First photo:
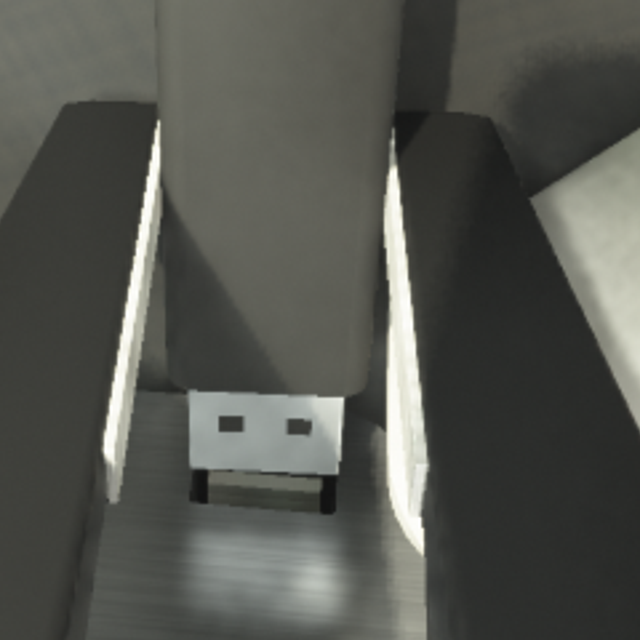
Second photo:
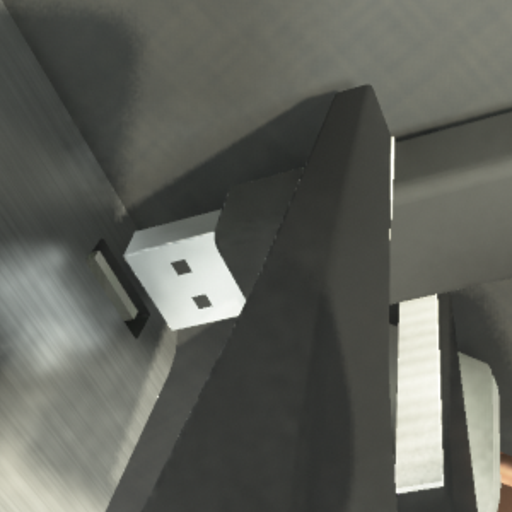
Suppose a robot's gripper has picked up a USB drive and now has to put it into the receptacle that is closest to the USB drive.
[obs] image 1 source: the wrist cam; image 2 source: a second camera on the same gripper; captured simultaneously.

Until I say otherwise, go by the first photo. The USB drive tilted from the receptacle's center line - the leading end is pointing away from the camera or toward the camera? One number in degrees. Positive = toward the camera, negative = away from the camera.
3

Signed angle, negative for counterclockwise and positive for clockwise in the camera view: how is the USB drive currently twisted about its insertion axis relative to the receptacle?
-3°

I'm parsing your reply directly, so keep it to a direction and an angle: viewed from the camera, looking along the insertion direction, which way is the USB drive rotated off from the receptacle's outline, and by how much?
counterclockwise 3°

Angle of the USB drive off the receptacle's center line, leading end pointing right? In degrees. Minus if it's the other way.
-1

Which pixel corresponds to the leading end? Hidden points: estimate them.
(264, 451)

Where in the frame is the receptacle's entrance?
(263, 484)

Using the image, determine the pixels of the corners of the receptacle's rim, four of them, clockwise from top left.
(195, 455), (337, 466), (335, 515), (188, 502)

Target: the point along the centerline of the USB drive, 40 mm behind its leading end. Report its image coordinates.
(277, 32)

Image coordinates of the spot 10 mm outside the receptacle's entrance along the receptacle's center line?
(263, 408)

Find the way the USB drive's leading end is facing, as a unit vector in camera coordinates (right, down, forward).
[0.00, 0.83, 0.56]

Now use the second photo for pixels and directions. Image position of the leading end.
(152, 282)

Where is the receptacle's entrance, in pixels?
(119, 289)

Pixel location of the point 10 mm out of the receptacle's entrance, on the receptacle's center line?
(193, 273)

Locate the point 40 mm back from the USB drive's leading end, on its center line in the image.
(491, 200)

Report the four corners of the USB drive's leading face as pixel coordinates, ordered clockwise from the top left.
(133, 231), (180, 305), (171, 332), (121, 256)

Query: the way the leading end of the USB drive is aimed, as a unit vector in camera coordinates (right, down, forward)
[-0.94, 0.24, 0.23]

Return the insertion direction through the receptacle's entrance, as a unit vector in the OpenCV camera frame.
[-0.93, 0.22, 0.29]

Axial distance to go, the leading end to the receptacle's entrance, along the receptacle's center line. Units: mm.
4.5 mm

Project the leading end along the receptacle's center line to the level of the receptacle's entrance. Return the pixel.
(119, 289)

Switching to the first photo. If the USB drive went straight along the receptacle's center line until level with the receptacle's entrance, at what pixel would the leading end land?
(264, 484)

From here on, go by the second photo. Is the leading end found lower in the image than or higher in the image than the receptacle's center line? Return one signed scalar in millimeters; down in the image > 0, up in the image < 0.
0.0
